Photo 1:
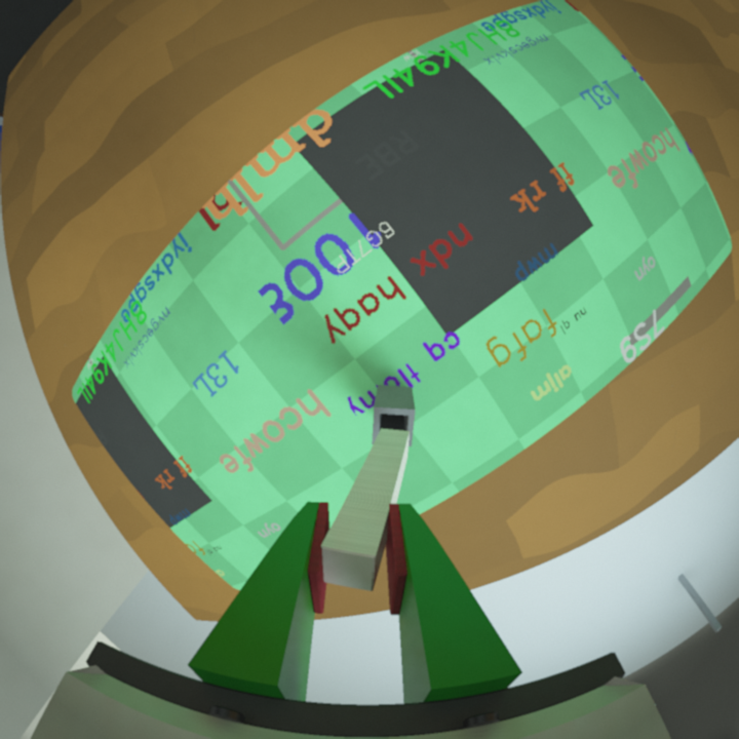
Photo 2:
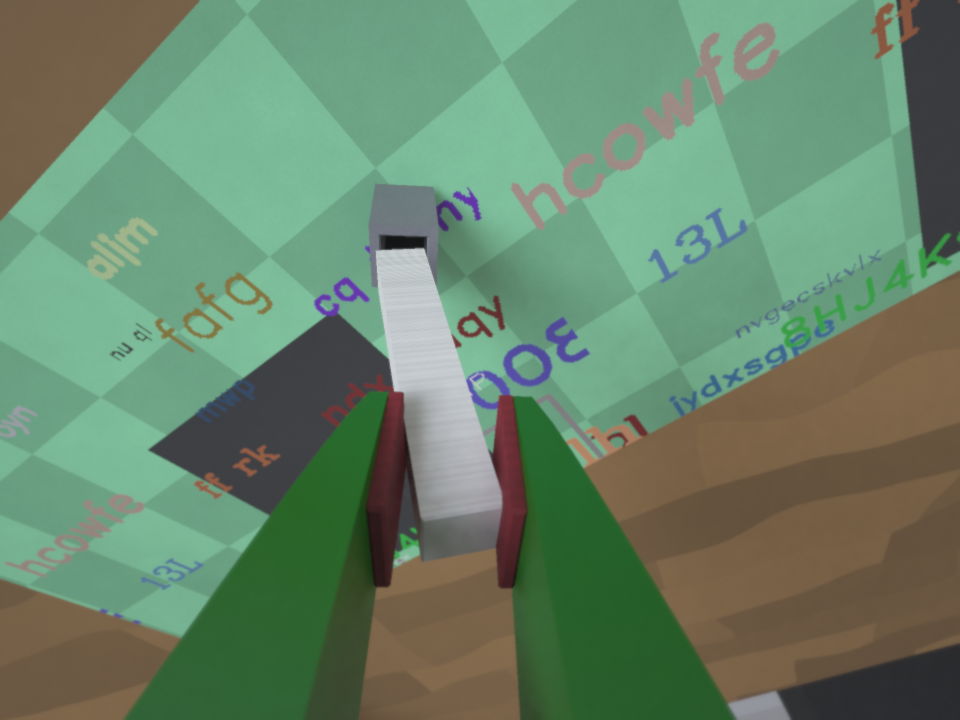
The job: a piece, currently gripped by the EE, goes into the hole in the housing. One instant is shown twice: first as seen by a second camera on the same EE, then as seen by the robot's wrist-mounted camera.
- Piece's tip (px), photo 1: [394, 442]
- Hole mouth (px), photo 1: [393, 427]
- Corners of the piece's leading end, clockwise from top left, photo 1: [381, 428], [409, 430], [407, 456], [379, 453]
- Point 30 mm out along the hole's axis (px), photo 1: [392, 461]
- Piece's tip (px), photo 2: [400, 269]
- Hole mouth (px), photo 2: [404, 258]
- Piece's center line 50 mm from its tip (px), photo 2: [433, 413]
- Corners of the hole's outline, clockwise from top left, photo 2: [380, 236], [427, 237], [426, 279], [382, 278]
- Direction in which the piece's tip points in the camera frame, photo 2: [-0.24, -0.65, 0.72]
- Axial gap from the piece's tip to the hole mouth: 10.8 mm
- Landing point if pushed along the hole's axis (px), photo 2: [401, 251]
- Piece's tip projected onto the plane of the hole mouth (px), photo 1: [394, 431]
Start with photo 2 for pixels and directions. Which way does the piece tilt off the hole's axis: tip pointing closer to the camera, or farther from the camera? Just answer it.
Closer
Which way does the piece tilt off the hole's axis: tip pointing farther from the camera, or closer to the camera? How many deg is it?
Closer, 3°
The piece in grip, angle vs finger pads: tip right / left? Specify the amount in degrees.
Left, 12°
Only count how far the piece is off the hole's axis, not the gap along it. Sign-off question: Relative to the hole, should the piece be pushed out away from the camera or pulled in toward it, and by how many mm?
Out away from the camera, 2.0 mm
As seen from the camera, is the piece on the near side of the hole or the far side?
near
